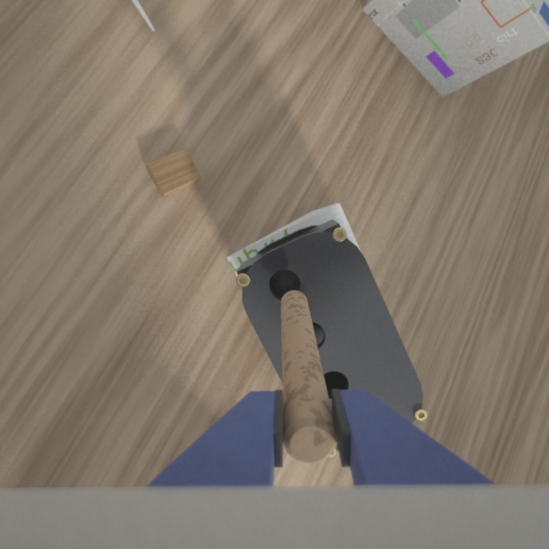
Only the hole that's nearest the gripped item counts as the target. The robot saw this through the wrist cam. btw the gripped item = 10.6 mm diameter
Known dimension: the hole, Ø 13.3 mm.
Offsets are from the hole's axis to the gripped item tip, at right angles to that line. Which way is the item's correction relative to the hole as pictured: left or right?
Left
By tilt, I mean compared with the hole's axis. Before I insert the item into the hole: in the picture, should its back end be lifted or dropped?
Lifted
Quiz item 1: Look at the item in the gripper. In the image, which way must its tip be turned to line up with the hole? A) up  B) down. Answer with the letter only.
B
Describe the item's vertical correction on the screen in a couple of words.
Move it up
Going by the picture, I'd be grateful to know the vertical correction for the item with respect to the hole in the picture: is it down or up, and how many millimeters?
Up, 5 mm
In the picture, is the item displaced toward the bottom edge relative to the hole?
Yes
